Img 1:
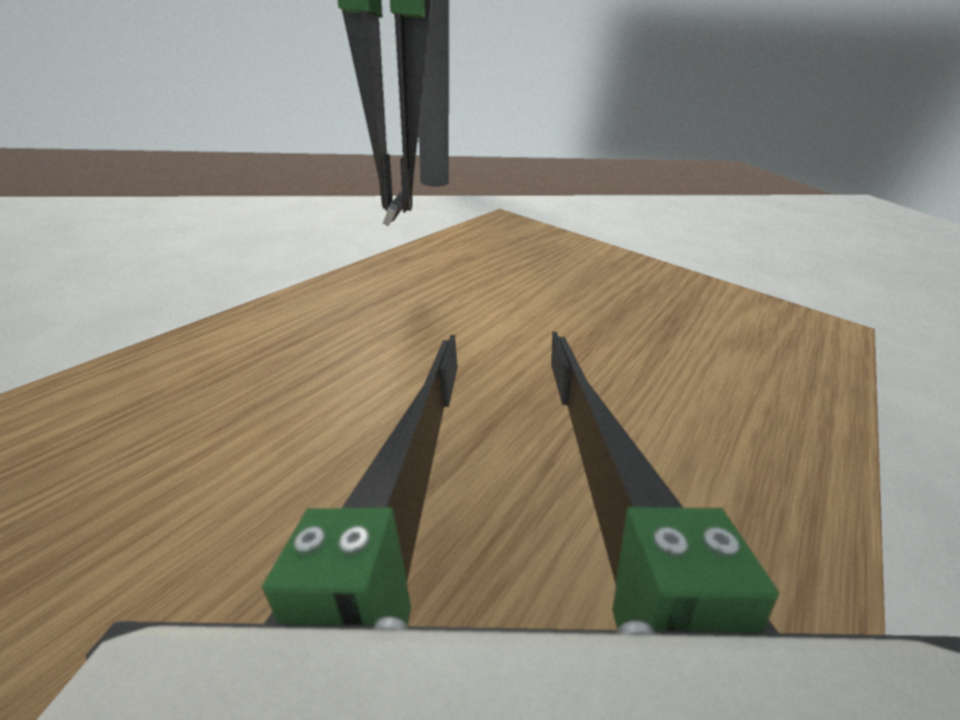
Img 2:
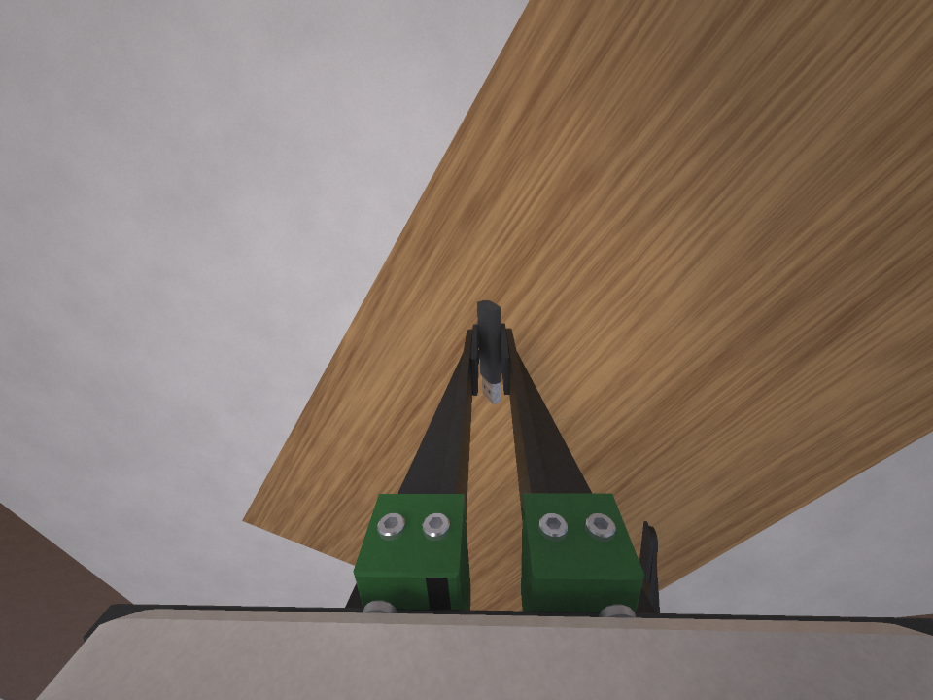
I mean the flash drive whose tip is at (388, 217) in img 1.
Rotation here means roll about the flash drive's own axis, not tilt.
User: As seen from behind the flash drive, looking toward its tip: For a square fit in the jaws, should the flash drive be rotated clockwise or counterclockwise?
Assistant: clockwise
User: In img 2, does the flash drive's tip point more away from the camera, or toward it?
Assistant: away
